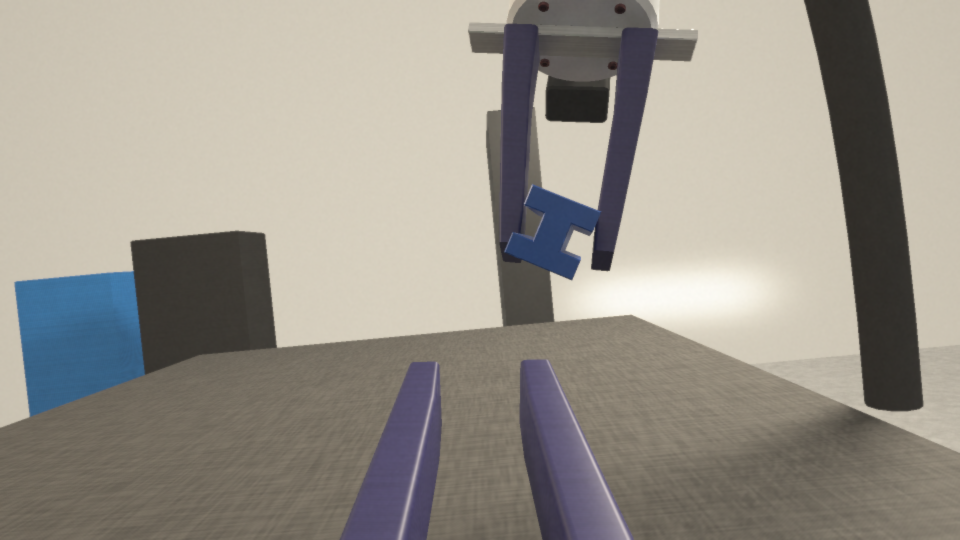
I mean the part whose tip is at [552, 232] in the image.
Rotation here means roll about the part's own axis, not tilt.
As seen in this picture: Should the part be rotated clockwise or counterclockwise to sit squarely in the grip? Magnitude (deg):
counterclockwise, 17°
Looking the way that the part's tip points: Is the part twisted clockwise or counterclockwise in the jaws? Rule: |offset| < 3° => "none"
counterclockwise
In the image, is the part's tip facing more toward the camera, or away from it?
toward
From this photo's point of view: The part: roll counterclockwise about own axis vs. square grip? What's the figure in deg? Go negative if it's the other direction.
-17
